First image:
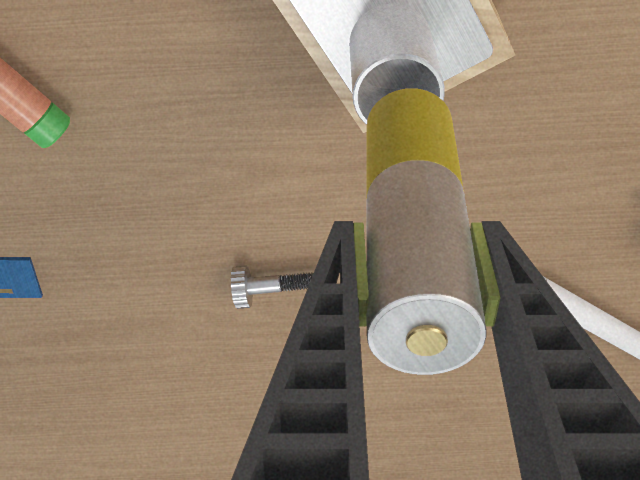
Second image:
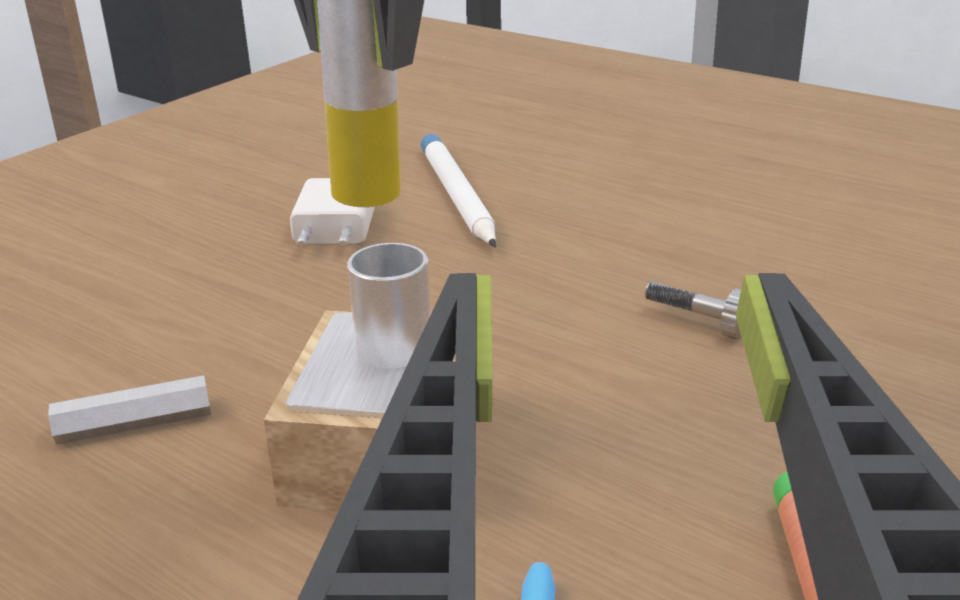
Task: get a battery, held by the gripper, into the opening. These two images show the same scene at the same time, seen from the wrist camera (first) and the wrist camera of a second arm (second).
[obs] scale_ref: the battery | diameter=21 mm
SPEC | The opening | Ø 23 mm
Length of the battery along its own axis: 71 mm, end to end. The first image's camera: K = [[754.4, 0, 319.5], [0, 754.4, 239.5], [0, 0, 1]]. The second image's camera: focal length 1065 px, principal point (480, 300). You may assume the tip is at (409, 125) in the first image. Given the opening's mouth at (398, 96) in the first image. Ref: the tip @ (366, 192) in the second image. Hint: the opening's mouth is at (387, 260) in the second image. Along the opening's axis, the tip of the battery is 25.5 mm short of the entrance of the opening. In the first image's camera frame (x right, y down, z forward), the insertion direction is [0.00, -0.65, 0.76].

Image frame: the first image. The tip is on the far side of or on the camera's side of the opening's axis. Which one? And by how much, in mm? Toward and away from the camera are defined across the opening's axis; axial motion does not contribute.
6.5 mm to the camera's side
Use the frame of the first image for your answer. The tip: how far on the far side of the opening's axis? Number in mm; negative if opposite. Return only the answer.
-6.5
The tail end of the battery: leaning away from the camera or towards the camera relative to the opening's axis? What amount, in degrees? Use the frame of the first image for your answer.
0.6° towards
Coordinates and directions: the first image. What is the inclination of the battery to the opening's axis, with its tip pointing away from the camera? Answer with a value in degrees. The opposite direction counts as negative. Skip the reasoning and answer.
0.6
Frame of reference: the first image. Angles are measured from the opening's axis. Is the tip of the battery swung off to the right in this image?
Yes.
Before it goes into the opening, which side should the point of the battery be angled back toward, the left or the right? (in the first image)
It should be angled back toward the left.
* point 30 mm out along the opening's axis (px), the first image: (408, 157)
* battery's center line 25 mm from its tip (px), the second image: (361, 114)
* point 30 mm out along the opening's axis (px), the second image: (380, 172)
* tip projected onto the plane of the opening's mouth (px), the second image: (372, 267)
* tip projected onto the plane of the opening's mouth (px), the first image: (400, 75)
